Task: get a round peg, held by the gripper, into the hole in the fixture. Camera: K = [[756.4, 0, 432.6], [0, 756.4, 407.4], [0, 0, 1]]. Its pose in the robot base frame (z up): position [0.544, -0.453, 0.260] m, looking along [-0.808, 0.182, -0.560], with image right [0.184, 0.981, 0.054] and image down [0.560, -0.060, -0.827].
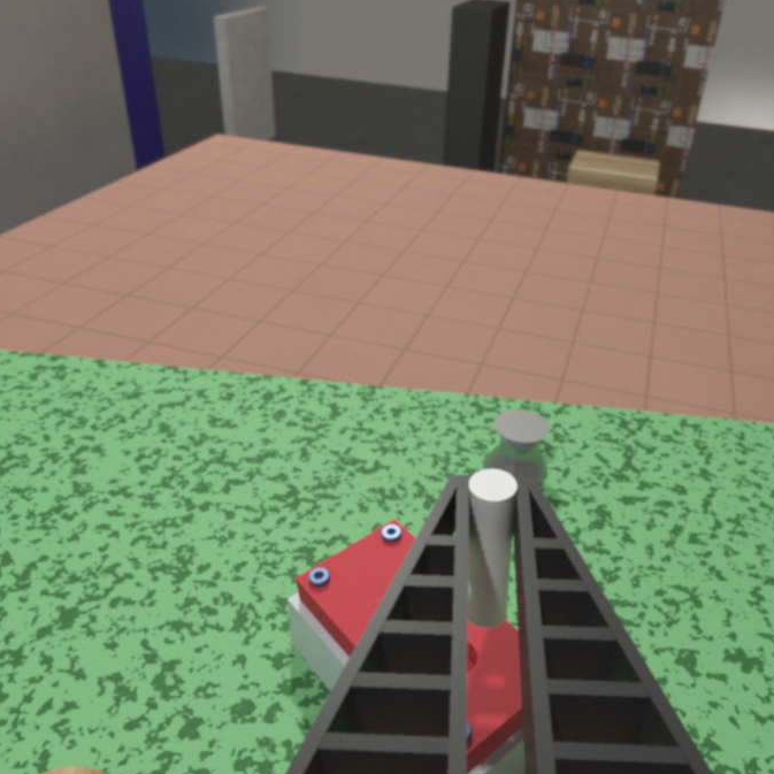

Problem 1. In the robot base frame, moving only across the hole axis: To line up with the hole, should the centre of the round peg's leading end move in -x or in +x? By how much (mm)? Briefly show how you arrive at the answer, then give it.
Move right ≈ -7.5 mm, along [0.24, 0.97, 0.07]
Move away from the camera ≈ 7.9 mm, along [-0.97, 0.23, 0.06]
x: -7.5 × 0.24 + 7.9 × -0.97 = -9.5 mm
=> -x, 9.5 mm

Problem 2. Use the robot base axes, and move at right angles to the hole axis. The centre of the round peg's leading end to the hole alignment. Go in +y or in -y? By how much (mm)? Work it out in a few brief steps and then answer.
Move right ≈ -7.5 mm, along [0.24, 0.97, 0.07]
Move away from the camera ≈ 7.9 mm, along [-0.97, 0.23, 0.06]
y: -7.5 × 0.97 + 7.9 × 0.23 = -5.5 mm
=> -y, 5.5 mm

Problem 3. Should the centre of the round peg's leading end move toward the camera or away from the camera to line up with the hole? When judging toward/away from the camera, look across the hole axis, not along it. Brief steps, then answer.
Tip at [485, 611], hole at [456, 656]
Gap along the axis ≈ 31.2 mm
Pushed straight in, it lands at [483, 682]
Its miss has a component of 25.1 px toward the camera
Scale that way ≈ 3.19 px/mm
Offset = 25.1 / 3.19 = 7.9 mm
=> Away

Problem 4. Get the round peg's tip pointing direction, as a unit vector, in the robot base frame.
[-0.02, 0.06, -1.00]

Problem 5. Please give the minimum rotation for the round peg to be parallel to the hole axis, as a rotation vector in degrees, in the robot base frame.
[1, 1, 0]

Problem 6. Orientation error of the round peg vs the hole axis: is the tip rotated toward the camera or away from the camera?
Toward

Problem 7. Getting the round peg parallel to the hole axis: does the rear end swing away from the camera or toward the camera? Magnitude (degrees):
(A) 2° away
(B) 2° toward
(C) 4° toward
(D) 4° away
B
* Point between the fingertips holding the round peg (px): [491, 497]
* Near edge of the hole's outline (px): [456, 675]
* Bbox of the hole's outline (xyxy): [435, 639, 477, 675]
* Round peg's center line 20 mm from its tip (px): [489, 555]
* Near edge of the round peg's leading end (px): [486, 628]
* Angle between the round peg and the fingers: 89°
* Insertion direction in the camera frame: [0.02, 0.79, 0.61]
